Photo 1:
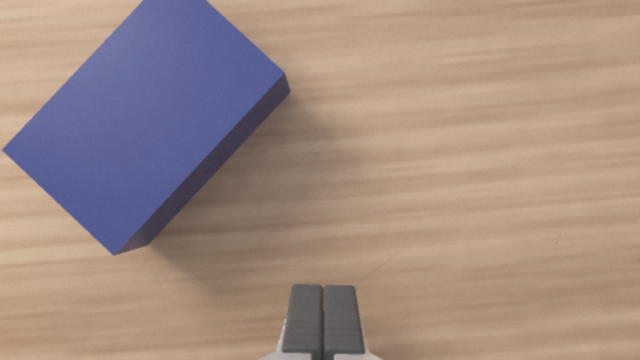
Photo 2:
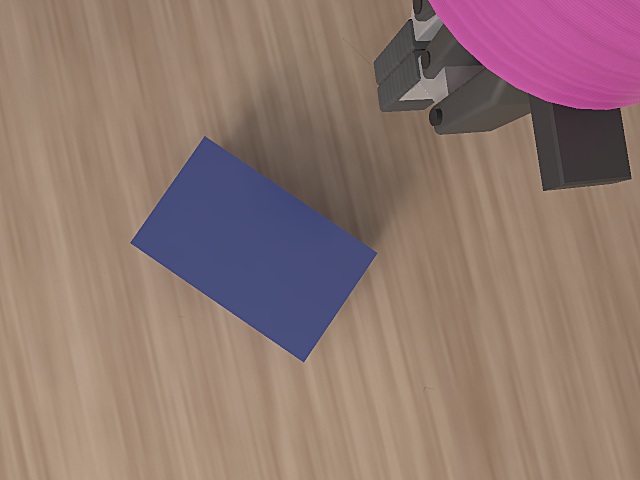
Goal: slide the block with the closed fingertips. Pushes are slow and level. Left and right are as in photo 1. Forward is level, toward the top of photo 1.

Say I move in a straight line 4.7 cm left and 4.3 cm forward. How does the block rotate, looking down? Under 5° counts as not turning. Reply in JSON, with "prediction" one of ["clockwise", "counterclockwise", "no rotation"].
{"prediction": "clockwise"}

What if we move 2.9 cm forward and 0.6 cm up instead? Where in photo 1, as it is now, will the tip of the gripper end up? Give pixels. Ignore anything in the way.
(322, 206)

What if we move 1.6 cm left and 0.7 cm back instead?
(266, 337)

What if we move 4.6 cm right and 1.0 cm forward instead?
(485, 275)

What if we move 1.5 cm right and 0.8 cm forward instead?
(376, 281)
